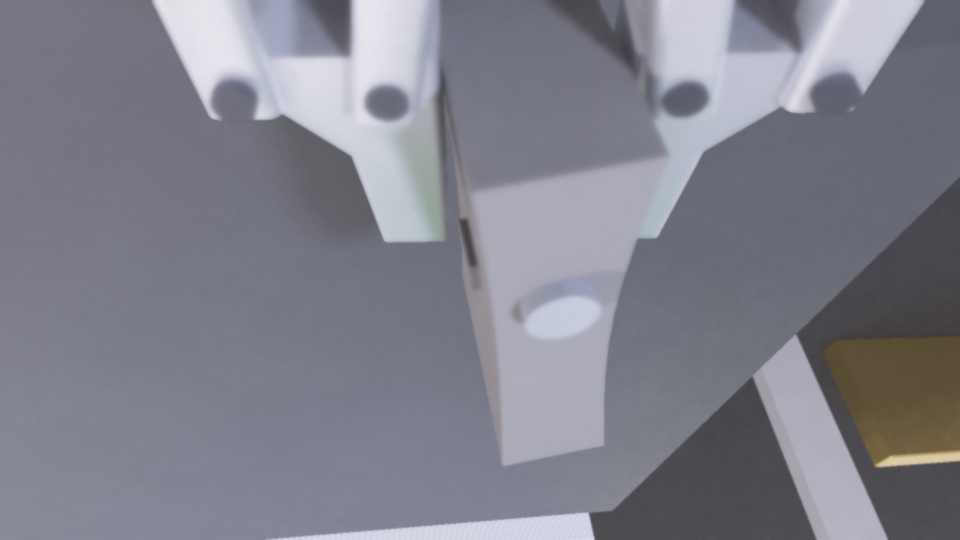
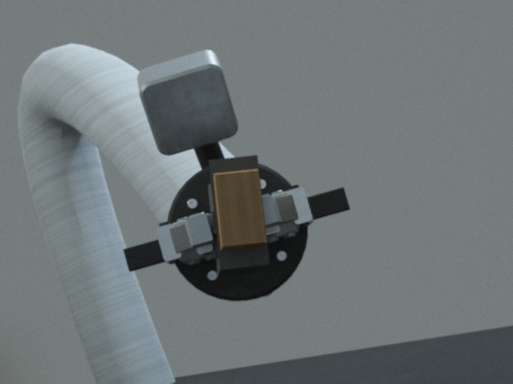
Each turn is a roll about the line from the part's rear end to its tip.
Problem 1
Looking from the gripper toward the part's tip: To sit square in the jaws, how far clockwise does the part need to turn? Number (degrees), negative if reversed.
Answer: 9

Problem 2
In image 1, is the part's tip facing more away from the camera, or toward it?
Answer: Away

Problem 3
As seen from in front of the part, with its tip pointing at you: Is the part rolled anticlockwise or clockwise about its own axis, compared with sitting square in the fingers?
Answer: Clockwise

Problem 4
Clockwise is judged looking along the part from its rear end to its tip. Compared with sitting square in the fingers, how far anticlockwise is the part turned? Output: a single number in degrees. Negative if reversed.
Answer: 9

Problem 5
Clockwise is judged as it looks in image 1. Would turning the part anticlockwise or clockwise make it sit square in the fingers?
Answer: Clockwise

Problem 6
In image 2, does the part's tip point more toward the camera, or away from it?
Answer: Toward
